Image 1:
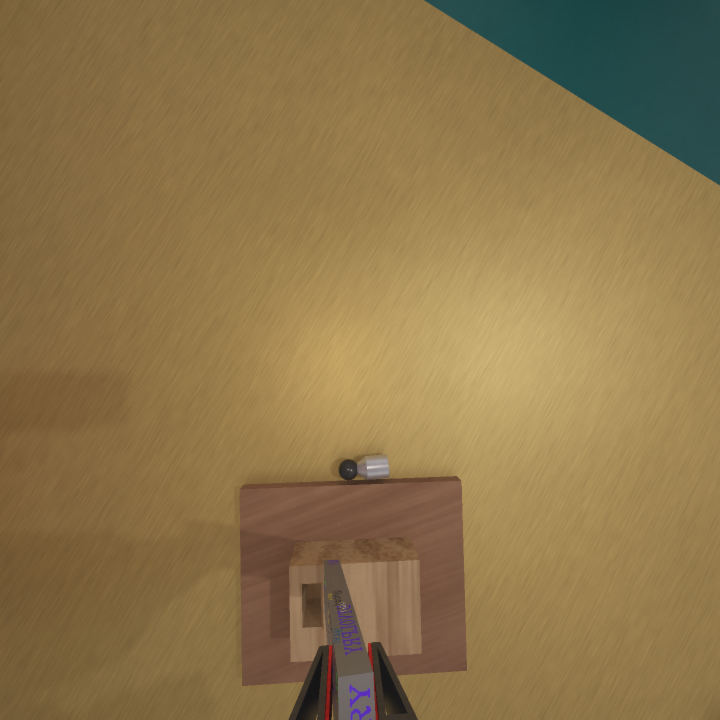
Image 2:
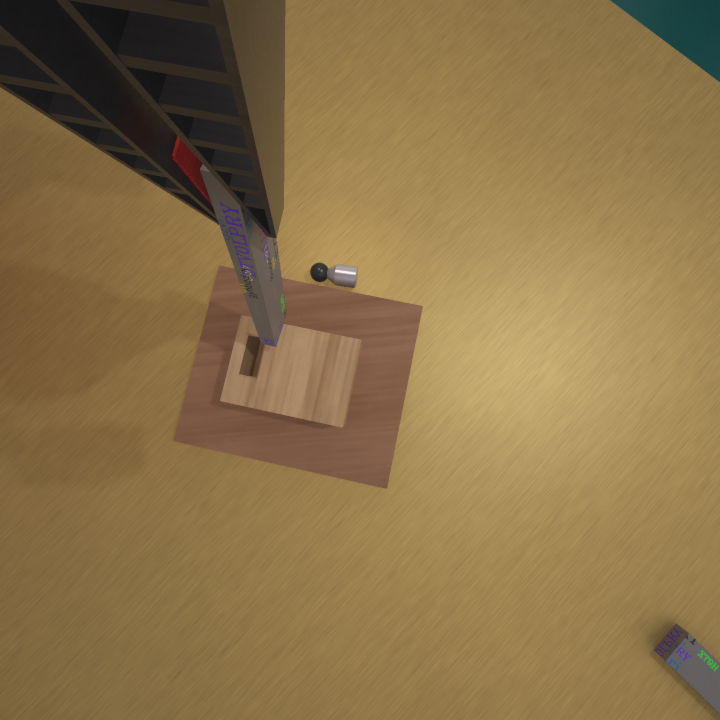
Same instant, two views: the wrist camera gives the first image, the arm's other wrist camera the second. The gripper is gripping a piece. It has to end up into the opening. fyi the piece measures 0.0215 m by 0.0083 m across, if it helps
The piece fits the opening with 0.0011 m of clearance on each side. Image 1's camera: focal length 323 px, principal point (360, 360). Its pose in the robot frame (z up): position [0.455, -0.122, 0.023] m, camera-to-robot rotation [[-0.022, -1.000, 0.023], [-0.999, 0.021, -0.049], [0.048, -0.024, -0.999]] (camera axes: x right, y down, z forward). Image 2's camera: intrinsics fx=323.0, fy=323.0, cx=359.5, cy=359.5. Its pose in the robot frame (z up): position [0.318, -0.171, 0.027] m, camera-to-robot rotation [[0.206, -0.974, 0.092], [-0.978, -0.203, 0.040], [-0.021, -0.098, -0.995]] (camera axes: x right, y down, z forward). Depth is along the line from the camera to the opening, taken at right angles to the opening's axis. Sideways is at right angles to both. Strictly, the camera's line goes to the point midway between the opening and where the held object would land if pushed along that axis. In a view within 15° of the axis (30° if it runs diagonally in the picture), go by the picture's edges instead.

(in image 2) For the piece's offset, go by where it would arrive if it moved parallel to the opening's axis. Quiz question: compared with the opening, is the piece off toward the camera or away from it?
Toward it
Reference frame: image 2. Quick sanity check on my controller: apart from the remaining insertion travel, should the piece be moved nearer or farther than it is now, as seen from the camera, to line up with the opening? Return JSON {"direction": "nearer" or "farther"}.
{"direction": "farther"}
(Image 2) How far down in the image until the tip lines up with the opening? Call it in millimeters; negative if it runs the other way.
+20
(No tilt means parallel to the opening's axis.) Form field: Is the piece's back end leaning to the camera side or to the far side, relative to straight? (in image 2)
The back end leans 2° to the camera side.
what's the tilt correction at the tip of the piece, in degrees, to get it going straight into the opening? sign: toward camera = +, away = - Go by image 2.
+2°
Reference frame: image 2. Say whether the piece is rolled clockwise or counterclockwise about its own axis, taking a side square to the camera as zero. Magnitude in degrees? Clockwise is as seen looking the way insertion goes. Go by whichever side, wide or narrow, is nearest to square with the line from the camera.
Clockwise, 28°
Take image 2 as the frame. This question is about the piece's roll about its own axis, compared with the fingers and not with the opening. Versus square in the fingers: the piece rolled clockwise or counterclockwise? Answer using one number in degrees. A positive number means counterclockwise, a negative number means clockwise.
+1
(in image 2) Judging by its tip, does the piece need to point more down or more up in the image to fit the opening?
up
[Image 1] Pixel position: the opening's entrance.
(311, 606)
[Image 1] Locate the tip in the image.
(331, 583)
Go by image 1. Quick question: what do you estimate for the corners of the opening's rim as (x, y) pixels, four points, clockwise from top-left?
(301, 585), (320, 584), (321, 628), (302, 629)
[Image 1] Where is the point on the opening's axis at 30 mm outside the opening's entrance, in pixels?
(304, 655)
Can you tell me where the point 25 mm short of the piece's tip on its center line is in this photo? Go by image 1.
(335, 601)
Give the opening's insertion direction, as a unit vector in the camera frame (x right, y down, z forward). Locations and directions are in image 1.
[-0.05, 0.02, 1.00]
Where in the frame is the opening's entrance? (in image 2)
(251, 356)
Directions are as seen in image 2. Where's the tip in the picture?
(274, 328)
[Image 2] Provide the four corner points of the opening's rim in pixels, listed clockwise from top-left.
(247, 334), (265, 338), (255, 377), (238, 374)
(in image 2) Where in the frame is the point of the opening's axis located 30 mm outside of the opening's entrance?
(229, 349)
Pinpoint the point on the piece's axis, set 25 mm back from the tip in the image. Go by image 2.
(268, 304)
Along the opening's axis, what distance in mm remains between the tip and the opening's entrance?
8 mm
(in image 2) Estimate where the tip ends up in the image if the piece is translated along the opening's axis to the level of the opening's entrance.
(278, 331)
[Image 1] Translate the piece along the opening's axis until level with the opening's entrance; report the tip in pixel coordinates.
(332, 573)
